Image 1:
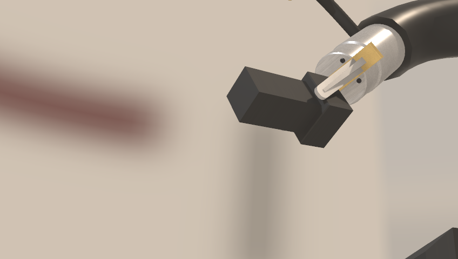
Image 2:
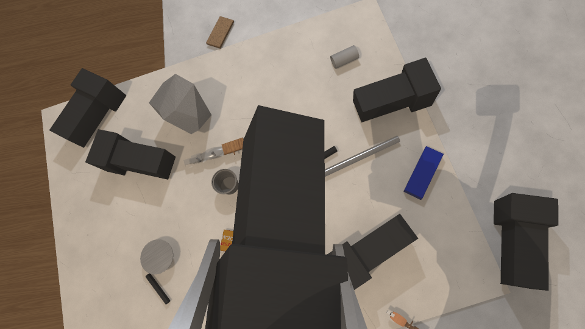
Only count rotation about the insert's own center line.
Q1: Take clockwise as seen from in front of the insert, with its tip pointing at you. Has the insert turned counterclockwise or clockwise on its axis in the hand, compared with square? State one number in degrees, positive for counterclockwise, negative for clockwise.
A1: 17

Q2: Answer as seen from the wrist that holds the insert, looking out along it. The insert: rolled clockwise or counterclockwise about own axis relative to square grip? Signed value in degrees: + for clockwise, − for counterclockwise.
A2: 17

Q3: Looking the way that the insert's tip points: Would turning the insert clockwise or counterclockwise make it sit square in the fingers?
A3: counterclockwise

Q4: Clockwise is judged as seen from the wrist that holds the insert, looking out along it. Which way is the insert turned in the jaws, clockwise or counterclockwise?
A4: clockwise
